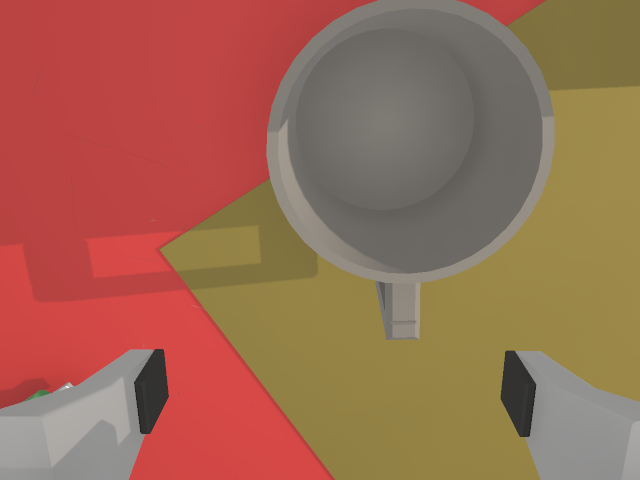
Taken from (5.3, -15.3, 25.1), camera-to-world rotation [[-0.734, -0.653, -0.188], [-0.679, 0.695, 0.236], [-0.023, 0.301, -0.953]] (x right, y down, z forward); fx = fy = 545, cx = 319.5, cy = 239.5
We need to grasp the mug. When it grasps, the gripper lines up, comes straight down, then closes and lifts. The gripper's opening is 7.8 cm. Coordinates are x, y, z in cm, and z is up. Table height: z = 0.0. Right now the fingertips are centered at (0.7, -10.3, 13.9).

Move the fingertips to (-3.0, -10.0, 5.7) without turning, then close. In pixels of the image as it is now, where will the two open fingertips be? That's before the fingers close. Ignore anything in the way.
(296, 325) and (497, 325)

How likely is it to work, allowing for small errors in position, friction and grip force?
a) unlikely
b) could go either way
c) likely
c

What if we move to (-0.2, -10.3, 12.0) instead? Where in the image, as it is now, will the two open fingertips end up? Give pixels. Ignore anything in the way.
(213, 355) and (503, 356)

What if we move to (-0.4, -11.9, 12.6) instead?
(250, 333) and (561, 334)
